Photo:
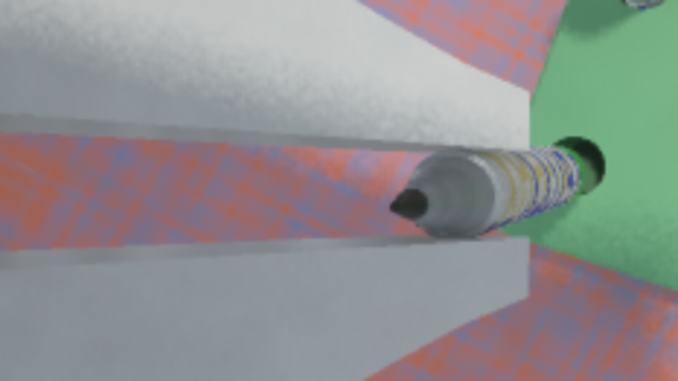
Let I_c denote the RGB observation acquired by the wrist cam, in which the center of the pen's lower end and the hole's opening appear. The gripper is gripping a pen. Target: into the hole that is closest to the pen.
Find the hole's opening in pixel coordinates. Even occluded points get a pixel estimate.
[574, 166]

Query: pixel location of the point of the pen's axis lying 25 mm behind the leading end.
[530, 181]

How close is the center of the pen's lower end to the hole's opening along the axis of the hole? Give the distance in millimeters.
Unclear when looking along the axis: roughly 5 to 27 mm. A side view would help.

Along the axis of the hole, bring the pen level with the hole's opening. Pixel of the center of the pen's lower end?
[576, 174]

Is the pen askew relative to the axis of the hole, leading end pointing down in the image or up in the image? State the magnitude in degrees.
1.0° up

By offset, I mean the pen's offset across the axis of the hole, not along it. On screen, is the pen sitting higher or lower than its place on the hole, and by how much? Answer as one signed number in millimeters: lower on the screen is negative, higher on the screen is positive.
-1.4 mm

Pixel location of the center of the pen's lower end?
[558, 175]

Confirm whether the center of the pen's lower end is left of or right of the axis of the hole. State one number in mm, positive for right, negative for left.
0.2

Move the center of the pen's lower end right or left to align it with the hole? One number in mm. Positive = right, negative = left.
-0.2
